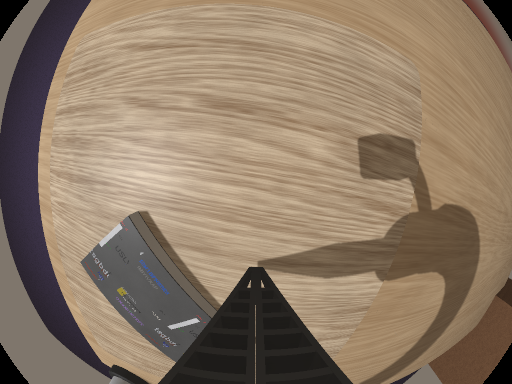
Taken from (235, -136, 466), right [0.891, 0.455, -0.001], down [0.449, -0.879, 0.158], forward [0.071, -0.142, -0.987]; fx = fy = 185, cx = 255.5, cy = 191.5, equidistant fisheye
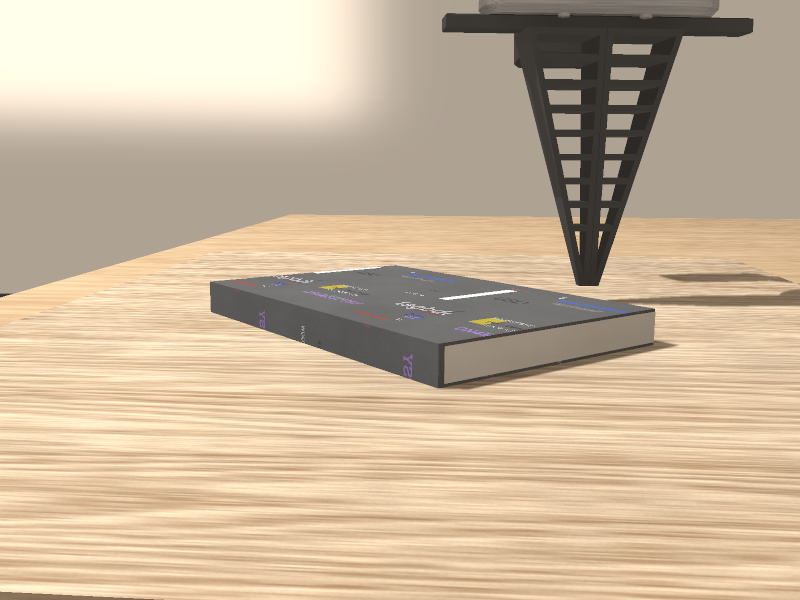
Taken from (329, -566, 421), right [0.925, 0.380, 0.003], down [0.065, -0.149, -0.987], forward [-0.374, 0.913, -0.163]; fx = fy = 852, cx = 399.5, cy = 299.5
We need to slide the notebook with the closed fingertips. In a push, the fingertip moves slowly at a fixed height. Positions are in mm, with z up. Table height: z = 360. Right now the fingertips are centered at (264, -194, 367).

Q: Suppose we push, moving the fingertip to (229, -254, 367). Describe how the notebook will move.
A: It slides along with almost no turn.

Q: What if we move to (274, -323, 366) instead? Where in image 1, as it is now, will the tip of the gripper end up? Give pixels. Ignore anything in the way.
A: (205, 357)
